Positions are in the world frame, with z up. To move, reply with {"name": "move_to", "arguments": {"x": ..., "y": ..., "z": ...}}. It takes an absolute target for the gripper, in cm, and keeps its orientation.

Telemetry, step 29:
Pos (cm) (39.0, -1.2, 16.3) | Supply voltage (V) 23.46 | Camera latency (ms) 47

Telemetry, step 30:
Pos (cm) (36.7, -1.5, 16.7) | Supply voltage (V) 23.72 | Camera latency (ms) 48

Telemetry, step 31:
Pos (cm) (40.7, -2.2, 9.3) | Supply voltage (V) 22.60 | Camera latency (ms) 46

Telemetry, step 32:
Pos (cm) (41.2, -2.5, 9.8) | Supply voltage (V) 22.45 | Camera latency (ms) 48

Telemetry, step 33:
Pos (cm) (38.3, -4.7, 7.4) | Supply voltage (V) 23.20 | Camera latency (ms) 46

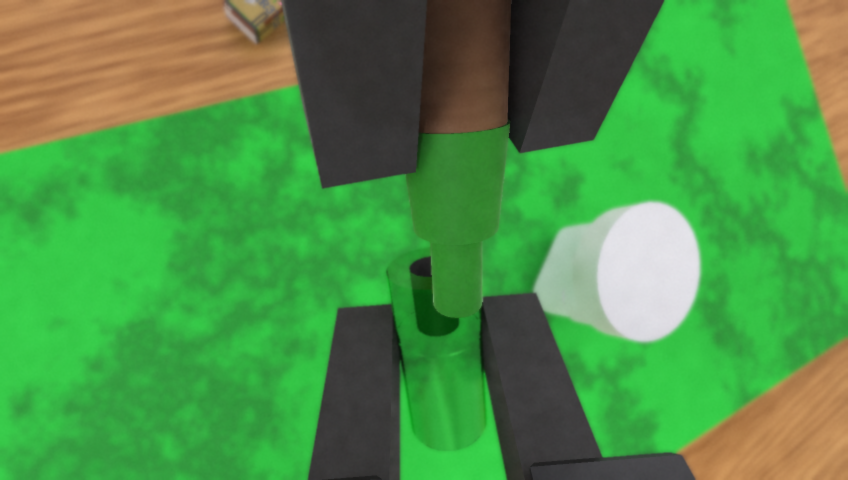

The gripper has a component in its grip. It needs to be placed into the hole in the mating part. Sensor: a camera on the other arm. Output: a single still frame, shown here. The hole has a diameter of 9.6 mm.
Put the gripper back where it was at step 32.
{"name": "move_to", "arguments": {"x": 41.2, "y": -2.5, "z": 9.8}}
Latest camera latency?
46 ms
